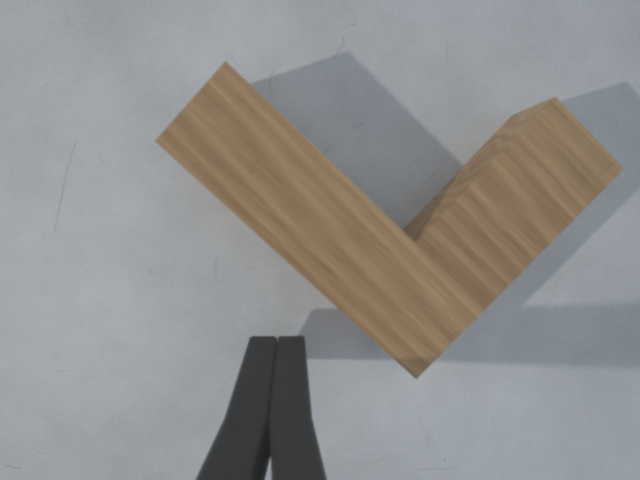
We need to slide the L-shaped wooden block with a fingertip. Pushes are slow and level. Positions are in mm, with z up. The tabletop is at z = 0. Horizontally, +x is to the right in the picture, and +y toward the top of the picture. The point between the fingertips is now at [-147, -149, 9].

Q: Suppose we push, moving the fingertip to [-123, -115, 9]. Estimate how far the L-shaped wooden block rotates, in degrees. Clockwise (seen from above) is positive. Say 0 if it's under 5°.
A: 0

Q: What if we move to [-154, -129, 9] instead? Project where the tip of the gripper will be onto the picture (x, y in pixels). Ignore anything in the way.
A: [252, 291]

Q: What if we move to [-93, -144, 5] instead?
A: [453, 333]

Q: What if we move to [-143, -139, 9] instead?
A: [291, 326]
